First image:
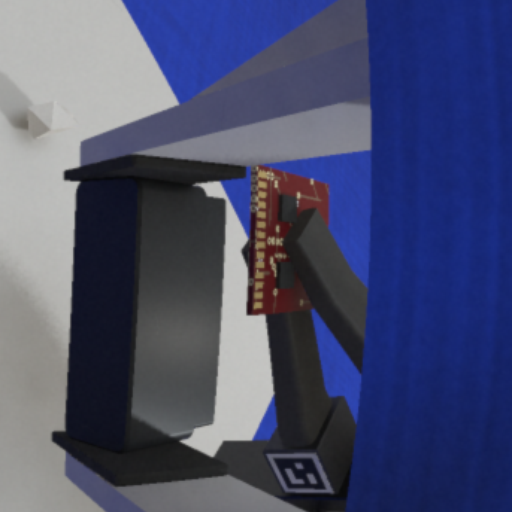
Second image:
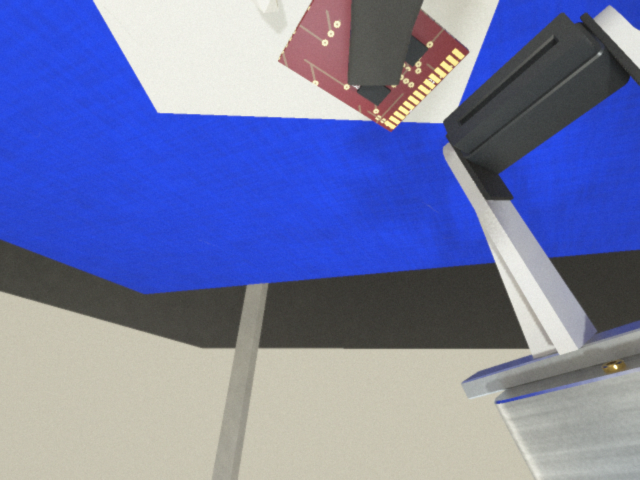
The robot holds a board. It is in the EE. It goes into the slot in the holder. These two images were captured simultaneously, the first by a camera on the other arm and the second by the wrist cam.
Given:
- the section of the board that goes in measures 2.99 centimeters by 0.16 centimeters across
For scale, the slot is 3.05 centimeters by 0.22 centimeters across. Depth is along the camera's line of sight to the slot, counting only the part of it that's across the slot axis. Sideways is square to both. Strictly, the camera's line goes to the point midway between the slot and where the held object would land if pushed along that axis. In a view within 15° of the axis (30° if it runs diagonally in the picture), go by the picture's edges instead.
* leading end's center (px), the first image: (252, 239)
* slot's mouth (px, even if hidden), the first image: (195, 310)
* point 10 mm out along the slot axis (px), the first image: (227, 308)
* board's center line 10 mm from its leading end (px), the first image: (273, 241)
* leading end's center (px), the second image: (426, 94)
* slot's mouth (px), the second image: (502, 85)
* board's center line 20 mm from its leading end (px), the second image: (372, 55)
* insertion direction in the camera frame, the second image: [0.82, 0.24, 0.51]
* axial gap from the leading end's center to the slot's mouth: 17.2 mm
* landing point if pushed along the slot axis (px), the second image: (464, 119)
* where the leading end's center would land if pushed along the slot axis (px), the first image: (199, 235)
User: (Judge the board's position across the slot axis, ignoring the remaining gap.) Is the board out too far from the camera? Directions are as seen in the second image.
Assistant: Yes
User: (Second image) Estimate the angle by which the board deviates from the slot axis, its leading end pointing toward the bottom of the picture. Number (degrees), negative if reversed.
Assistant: 2
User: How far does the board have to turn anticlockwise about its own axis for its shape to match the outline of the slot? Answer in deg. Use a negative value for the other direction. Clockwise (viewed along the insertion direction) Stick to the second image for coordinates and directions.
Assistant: 0
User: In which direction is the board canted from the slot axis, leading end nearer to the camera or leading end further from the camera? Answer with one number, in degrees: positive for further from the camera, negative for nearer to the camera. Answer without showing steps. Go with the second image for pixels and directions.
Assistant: -7
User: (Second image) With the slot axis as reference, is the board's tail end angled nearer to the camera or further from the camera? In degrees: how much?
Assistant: 7° further
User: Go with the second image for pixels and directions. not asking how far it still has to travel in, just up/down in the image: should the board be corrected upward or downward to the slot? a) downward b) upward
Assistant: b
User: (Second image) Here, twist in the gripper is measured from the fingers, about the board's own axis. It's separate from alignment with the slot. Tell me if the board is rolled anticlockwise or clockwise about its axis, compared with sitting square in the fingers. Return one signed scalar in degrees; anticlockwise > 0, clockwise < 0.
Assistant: 11
